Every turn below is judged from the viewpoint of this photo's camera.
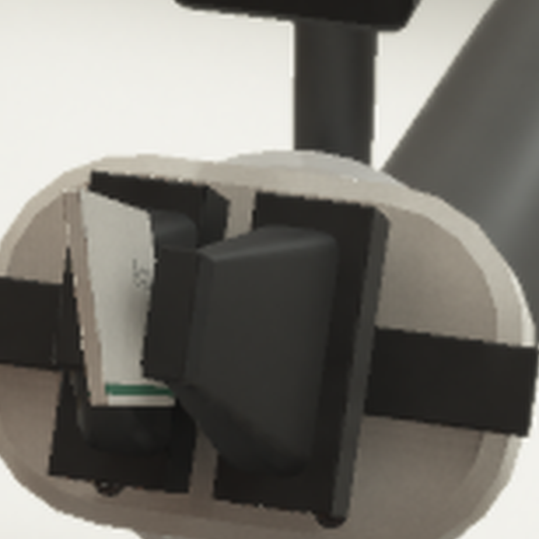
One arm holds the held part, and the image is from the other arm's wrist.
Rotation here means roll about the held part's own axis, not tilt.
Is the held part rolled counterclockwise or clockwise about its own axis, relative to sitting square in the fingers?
counterclockwise
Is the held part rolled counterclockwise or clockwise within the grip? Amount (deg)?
15° counterclockwise
